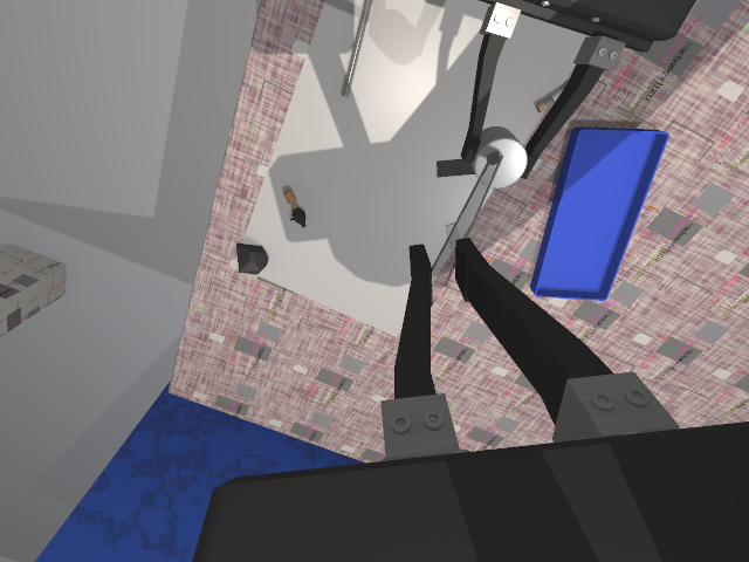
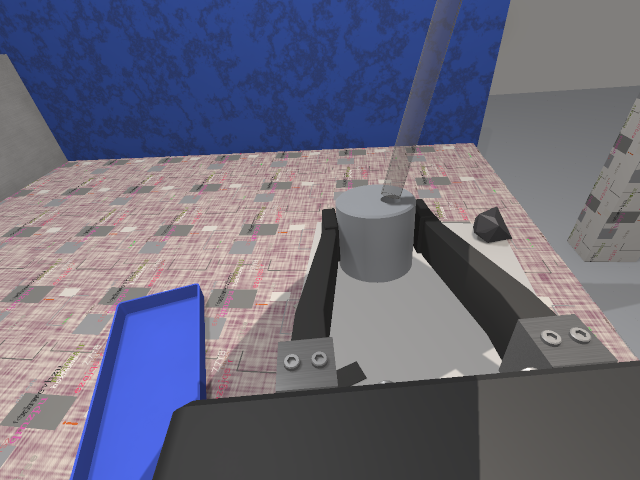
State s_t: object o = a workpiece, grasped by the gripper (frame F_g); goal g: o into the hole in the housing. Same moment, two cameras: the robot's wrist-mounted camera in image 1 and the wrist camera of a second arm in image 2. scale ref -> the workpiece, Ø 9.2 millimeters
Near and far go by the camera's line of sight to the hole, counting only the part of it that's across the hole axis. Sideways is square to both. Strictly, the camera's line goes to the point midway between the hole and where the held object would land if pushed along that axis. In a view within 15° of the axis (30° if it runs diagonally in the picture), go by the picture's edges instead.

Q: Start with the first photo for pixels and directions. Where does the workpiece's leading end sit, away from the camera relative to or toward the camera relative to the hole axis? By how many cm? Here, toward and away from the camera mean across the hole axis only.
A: Toward, 0.07 cm

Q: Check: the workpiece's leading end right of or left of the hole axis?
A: Right

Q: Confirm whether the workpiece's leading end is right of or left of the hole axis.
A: Right
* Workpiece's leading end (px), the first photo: x=496, y=157
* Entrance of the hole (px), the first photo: x=493, y=158
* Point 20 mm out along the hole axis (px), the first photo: x=498, y=167
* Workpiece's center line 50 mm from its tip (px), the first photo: x=485, y=181
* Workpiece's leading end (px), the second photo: x=390, y=195
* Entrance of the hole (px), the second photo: x=391, y=199
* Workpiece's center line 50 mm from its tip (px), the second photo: x=425, y=81
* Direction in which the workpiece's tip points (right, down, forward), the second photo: [-0.19, 0.90, 0.39]
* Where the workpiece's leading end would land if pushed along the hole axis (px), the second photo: x=390, y=201
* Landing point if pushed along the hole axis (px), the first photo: x=495, y=155
